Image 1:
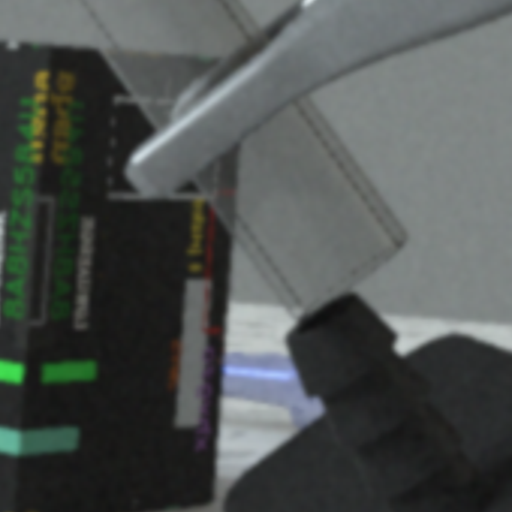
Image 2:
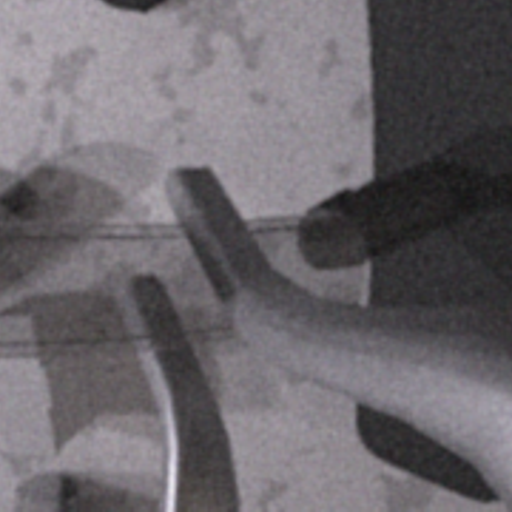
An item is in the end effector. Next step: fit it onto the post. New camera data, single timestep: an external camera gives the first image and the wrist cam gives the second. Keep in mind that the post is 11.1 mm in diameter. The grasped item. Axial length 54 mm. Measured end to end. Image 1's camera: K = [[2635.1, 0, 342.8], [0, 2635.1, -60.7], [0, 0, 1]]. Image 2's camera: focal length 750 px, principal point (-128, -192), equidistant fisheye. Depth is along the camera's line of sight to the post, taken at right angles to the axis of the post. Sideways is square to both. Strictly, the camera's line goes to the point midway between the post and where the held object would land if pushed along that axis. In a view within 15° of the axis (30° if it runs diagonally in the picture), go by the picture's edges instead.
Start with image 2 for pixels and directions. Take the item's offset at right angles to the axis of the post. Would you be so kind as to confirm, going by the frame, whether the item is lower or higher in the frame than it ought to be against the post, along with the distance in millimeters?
Lower, 4 mm
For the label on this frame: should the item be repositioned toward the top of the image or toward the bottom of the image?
Top
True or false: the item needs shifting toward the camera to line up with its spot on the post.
False
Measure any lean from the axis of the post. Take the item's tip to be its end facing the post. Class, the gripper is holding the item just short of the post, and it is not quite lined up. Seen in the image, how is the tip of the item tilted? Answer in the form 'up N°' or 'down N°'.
down 8.4°
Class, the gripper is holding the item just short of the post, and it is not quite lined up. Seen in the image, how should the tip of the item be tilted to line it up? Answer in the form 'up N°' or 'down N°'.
up 8.4°
